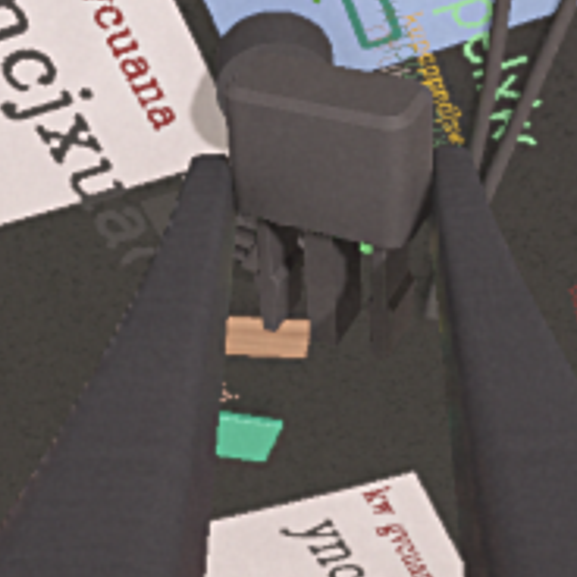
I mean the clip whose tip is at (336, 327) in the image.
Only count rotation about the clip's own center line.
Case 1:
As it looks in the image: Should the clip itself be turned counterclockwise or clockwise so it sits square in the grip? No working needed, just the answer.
counterclockwise
